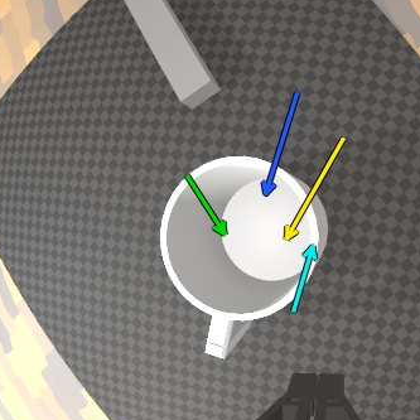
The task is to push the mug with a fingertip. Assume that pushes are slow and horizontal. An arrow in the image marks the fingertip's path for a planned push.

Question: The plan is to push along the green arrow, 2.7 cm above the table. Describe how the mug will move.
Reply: It slides, and turns counterclockwise by about 10° (seen from above).

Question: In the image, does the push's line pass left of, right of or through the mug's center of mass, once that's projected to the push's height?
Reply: Left of it

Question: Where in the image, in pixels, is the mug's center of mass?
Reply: [256, 242]
